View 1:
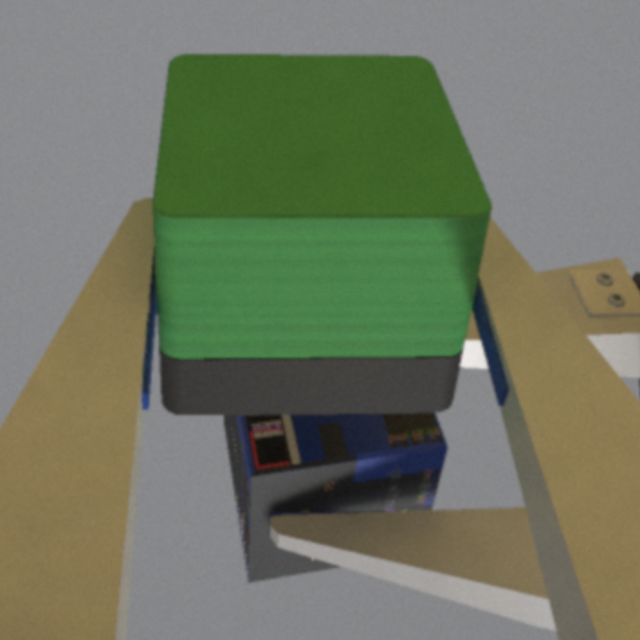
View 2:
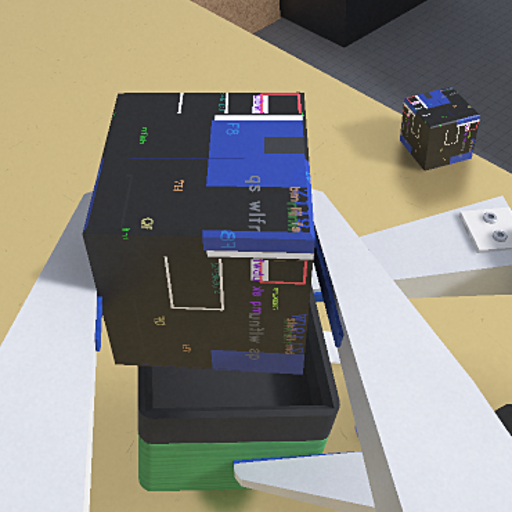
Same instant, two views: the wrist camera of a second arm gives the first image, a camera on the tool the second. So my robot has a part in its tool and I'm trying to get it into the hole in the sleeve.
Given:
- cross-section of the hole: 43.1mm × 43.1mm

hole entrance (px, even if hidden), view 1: (299, 307)
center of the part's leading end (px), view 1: (328, 374)
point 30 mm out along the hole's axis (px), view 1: (292, 412)
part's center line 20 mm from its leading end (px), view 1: (322, 427)
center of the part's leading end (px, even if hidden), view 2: (212, 293)
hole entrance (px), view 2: (230, 328)
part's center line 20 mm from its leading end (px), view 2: (208, 239)
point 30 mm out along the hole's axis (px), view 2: (240, 257)
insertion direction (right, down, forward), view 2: [-0.02, 0.76, 0.65]
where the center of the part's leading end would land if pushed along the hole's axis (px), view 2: (205, 355)
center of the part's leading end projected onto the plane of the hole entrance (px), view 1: (337, 281)

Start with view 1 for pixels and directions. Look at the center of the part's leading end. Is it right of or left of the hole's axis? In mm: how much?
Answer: 7.0 mm right

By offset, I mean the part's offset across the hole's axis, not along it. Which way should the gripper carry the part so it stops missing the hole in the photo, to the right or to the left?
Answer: It should carry it to the left.

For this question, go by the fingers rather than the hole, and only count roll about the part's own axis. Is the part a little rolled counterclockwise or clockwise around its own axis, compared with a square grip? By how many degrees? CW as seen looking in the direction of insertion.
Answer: 7.9° clockwise

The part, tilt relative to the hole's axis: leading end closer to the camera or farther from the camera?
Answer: closer

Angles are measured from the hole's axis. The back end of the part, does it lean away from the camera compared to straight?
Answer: Yes

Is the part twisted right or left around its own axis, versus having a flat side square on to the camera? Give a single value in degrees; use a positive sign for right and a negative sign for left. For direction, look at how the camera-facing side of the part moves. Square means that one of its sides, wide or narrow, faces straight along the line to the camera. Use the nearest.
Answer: 18.3

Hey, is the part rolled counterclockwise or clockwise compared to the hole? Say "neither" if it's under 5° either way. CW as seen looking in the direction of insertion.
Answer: clockwise

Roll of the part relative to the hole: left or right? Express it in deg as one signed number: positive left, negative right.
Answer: -7.9

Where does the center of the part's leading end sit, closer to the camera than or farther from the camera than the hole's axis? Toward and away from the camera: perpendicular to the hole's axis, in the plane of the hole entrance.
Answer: farther
